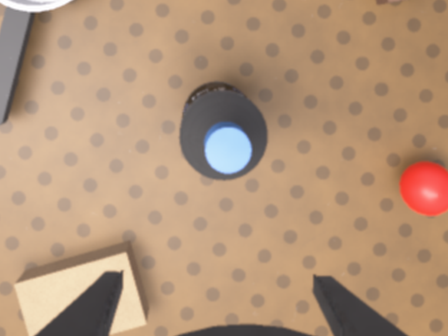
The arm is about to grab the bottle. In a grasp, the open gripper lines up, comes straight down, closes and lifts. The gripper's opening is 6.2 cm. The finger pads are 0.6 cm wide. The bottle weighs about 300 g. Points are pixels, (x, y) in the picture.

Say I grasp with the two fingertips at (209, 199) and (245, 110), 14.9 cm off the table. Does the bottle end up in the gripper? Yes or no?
Yes
